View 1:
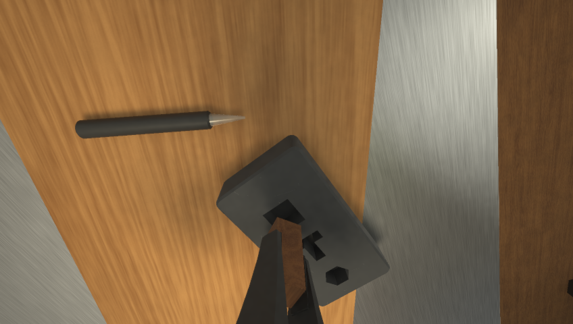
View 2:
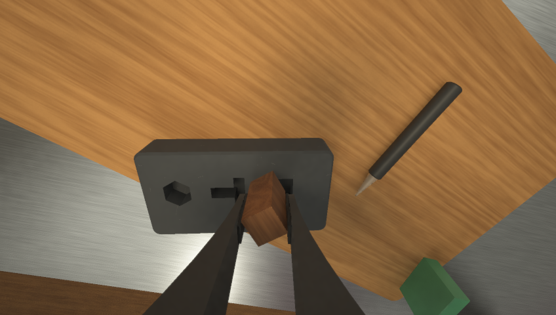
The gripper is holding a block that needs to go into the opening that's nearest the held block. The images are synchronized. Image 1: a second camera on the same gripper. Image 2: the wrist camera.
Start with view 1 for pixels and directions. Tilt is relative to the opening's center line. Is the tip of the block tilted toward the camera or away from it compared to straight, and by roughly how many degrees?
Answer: Toward the camera, 5°

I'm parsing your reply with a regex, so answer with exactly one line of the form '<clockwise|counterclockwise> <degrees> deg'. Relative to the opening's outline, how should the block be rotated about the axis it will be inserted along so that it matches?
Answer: clockwise 29 deg

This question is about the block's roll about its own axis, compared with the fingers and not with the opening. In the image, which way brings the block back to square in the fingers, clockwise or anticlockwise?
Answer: clockwise

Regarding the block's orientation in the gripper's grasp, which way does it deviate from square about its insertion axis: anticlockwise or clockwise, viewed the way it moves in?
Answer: Anticlockwise

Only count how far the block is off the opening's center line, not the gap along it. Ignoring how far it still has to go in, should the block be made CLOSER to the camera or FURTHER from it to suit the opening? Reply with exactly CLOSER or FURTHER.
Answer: CLOSER

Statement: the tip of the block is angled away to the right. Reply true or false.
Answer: true

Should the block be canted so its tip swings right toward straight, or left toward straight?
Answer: Left
